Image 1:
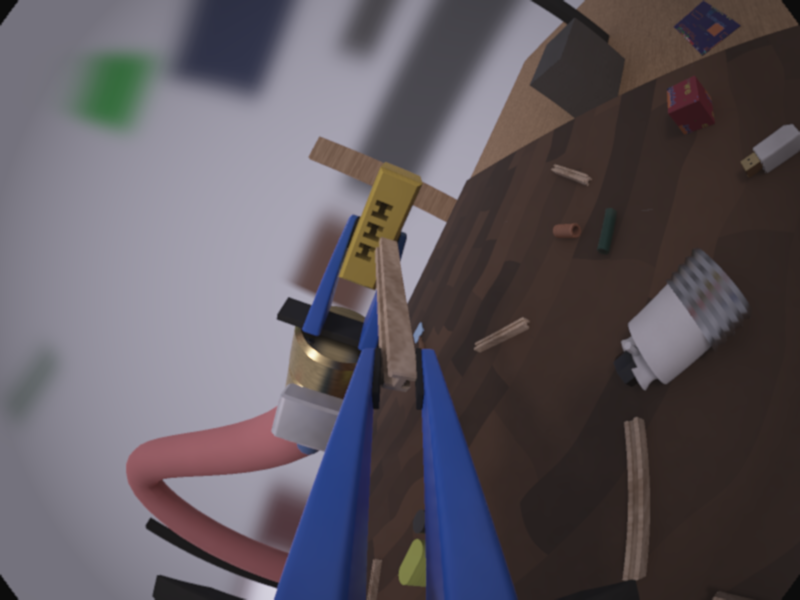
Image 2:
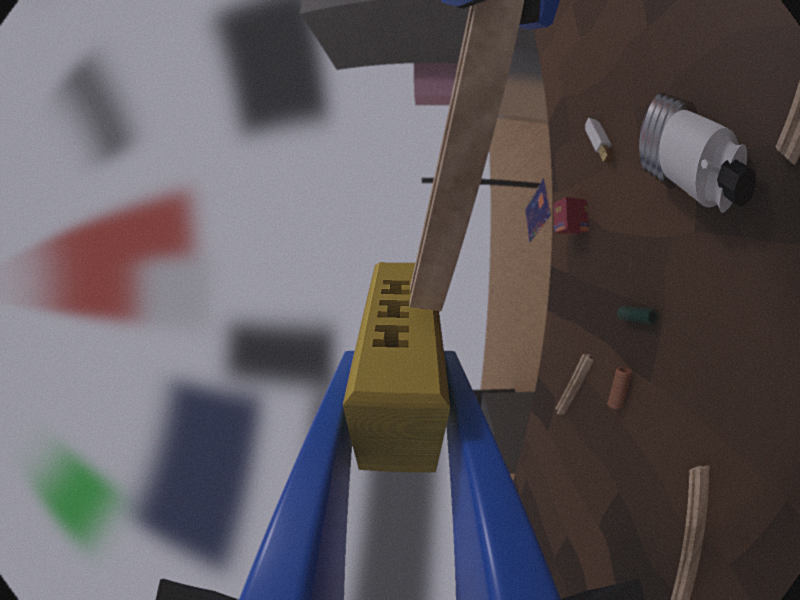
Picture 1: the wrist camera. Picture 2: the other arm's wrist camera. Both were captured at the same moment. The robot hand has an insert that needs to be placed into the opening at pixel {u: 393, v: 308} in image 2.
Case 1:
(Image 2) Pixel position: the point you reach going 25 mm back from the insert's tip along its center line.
x=447, y=212
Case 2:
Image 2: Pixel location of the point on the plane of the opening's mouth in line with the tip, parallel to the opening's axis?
x=424, y=314
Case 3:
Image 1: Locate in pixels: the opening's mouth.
x=373, y=231
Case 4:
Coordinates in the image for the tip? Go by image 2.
x=424, y=300
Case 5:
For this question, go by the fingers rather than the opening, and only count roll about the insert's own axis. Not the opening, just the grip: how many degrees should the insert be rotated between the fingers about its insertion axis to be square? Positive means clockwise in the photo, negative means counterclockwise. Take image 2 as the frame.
-21.8°
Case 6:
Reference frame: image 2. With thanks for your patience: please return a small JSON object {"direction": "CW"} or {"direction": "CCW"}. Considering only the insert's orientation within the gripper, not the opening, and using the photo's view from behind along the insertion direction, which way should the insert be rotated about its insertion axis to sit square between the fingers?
{"direction": "CCW"}
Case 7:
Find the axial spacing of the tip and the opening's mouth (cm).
0.5
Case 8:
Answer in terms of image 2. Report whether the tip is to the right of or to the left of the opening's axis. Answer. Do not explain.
Right
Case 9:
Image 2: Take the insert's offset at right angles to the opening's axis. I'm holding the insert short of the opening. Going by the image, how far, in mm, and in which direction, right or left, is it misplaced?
8 mm, right
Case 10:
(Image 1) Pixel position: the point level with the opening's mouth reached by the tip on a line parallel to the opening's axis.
x=386, y=242
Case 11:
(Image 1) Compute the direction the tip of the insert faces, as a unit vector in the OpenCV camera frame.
[-0.08, -0.62, 0.78]
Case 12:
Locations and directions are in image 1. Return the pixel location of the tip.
x=386, y=245
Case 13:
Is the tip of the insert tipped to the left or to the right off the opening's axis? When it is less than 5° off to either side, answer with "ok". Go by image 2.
Left
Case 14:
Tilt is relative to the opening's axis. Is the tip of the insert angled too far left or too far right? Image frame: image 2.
Too far left
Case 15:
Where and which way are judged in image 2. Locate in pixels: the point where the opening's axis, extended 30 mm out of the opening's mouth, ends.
x=392, y=202
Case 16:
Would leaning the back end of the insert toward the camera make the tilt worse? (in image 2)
Yes
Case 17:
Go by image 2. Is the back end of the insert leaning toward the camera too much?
Yes
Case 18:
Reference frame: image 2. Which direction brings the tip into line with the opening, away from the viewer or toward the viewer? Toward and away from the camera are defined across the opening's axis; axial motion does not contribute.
Away
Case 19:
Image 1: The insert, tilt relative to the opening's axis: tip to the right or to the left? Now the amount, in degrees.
8.5° left
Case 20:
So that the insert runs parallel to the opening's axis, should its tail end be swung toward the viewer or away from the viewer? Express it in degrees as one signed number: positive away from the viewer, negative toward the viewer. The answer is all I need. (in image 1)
-6.6
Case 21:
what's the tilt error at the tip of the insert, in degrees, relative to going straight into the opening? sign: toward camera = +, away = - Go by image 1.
+6.6°
